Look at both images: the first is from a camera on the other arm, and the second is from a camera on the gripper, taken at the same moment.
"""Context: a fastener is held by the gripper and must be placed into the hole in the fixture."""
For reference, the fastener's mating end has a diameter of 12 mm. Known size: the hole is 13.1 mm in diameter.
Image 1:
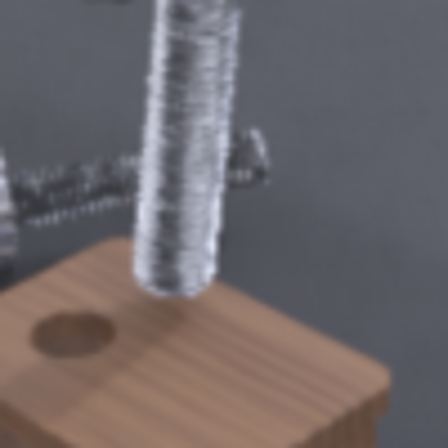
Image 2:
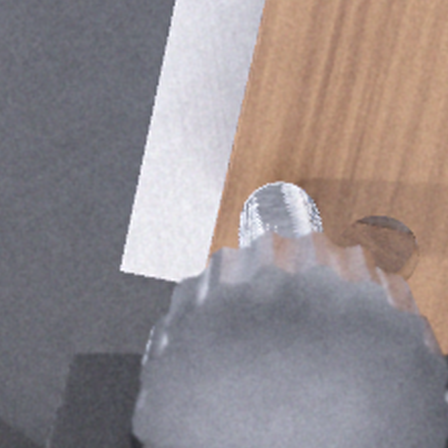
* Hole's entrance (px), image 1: [72, 334]
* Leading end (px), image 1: [172, 276]
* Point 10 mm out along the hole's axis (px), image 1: [67, 276]
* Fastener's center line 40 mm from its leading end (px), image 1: [194, 48]
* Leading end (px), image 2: [279, 219]
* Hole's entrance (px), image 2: [376, 254]
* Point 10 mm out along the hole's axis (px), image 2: [383, 285]
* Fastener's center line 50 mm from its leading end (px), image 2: [289, 349]
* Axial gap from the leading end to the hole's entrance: 4 mm
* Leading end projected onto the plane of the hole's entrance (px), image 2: [279, 207]
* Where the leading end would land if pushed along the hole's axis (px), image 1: [173, 301]
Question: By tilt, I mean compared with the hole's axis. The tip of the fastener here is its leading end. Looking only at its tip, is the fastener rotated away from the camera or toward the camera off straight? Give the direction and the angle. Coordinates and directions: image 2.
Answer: Away from the camera, 9°
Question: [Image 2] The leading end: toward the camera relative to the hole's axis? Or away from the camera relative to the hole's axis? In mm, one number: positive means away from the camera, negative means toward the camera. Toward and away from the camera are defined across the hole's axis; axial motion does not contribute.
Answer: -10
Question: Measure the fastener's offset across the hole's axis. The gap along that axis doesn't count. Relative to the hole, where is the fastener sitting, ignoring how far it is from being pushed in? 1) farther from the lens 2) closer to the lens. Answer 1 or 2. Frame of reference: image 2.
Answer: 2
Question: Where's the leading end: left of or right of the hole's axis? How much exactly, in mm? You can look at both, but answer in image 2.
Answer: Left, 14 mm
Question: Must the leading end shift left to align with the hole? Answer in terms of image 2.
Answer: No
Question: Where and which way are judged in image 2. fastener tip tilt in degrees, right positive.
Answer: -2
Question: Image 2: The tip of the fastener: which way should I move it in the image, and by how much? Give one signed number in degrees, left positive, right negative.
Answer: -2°
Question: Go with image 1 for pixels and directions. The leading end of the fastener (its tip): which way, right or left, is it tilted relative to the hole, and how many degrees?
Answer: Left, 7°
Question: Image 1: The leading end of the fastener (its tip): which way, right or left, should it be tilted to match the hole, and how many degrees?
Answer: Right, 7°
